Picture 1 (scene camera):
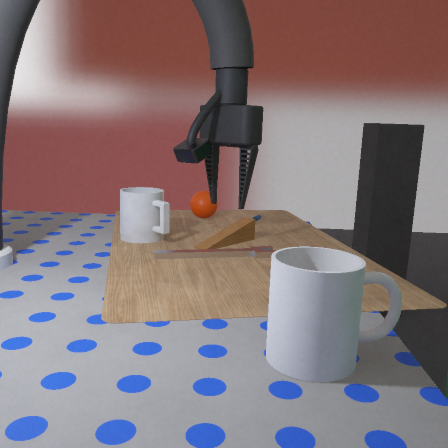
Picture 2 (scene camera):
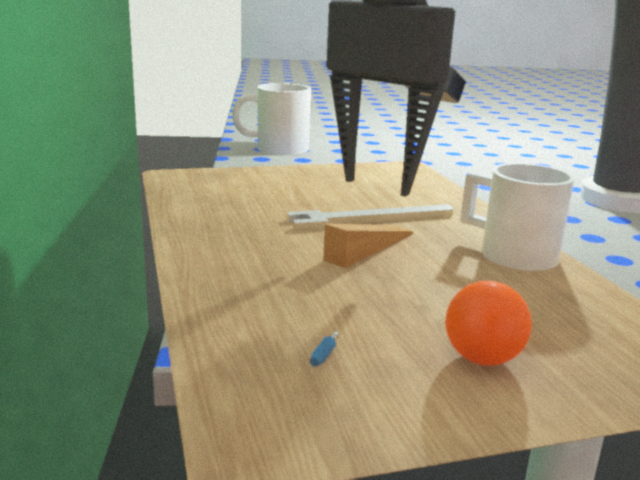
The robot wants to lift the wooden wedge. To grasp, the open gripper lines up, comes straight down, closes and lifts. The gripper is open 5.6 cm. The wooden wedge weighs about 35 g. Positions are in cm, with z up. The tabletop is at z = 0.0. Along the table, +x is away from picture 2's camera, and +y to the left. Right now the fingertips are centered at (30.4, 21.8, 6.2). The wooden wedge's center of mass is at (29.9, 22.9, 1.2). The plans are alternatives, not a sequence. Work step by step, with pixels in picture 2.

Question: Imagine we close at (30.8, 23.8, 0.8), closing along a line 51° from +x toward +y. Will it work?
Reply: Open fingertips: (328, 231) and (375, 247)
Their height above the table: 0.8 cm
Way in: clear.
The fingers overlap it by 1.7 cm from their tips.
Width at the pads: 2.4 cm
Once gripped, the pads press on it head-on.
Weight: about 35 g
Center of mass: (361, 239), 0.2 cm horizontally from the middle of where it's gripped
The pads can hold that.
Answer: Yes

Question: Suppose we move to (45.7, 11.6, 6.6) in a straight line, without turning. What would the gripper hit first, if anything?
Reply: Path of the gripper's tip: (376, 188) to (455, 147)
Height above the table: 6.2 cm to 6.6 cm
Nothing is in the way.
Answer: Nothing
